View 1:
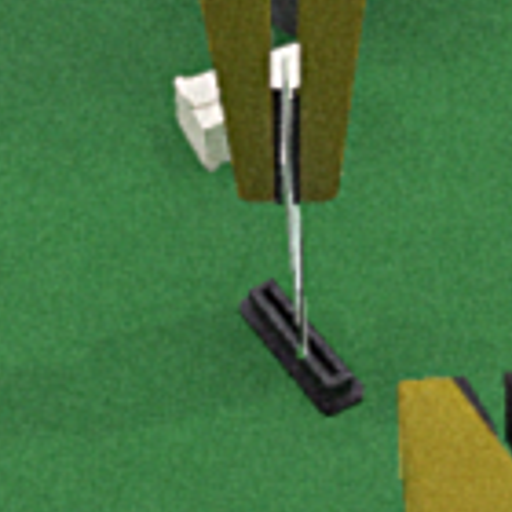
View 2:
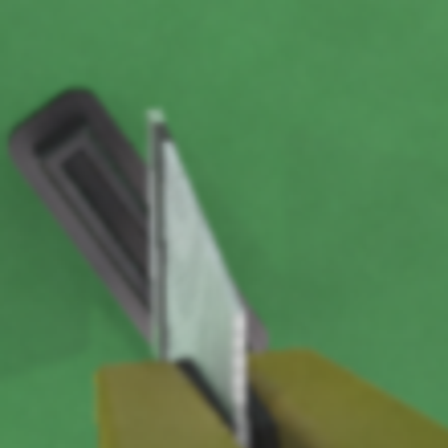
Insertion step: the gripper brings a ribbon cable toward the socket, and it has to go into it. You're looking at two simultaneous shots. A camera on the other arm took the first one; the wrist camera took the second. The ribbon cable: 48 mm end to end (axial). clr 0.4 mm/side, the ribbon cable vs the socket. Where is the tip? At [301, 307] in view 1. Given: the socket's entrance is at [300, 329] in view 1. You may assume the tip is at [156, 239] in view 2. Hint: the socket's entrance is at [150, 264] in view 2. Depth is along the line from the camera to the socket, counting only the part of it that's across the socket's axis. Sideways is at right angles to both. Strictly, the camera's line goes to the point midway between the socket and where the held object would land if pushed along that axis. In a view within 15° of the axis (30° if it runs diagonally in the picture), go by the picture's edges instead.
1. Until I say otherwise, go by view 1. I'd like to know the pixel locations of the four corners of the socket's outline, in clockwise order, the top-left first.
[260, 290], [269, 285], [341, 370], [332, 375]
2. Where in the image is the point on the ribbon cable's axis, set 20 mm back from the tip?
[294, 233]
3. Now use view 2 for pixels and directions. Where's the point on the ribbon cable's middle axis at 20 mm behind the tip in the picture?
[186, 322]
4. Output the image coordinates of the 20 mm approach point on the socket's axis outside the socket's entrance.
[188, 341]
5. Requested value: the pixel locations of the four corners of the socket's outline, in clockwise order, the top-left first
[63, 166], [81, 152], [233, 358], [215, 370]
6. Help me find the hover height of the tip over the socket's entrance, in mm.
2.4 mm
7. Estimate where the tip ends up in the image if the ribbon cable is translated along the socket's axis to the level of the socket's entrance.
[152, 230]
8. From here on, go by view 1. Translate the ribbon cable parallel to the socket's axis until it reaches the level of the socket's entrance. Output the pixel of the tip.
[301, 316]
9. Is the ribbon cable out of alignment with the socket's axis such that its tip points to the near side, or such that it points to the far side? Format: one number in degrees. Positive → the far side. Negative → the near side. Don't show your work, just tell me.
+1
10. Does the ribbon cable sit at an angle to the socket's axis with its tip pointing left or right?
Right
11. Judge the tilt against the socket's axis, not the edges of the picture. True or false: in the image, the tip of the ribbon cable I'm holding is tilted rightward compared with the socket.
True
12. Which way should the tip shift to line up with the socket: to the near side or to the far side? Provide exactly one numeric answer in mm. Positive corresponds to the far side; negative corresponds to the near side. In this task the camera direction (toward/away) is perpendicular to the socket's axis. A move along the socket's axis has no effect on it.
-3.0
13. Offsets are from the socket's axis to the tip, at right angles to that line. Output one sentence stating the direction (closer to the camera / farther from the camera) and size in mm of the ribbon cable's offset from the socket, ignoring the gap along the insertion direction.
The ribbon cable is 3.0 mm farther from the camera.
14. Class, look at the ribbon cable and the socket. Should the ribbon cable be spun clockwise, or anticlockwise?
anticlockwise
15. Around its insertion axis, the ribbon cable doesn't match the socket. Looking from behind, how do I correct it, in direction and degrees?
Counter-clockwise by 33°
